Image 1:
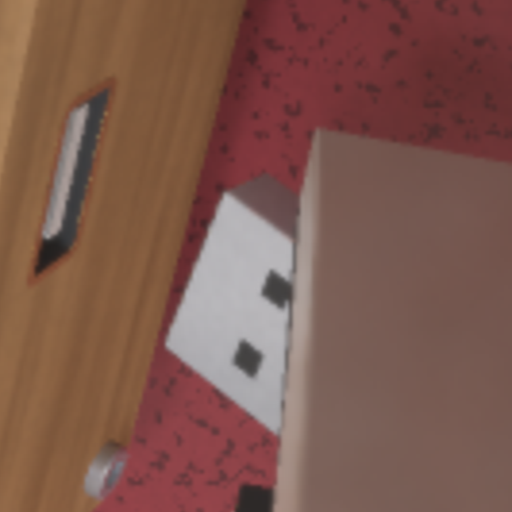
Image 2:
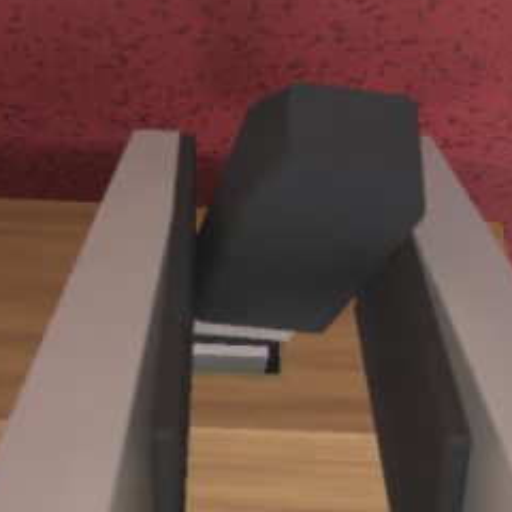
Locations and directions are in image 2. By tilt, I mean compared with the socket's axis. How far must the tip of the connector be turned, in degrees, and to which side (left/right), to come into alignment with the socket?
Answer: 7 degrees, right
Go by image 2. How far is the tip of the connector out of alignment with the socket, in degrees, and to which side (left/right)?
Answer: 7 degrees, left
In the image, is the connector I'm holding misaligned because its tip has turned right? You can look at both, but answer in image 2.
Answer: No
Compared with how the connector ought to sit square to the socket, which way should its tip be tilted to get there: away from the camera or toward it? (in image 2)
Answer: Toward it
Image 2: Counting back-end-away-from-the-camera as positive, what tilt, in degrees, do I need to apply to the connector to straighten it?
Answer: 9 degrees
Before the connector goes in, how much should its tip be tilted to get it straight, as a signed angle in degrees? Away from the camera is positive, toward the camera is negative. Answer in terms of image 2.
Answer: -9°
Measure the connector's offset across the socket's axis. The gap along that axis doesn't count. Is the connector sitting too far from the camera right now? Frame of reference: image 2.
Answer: No
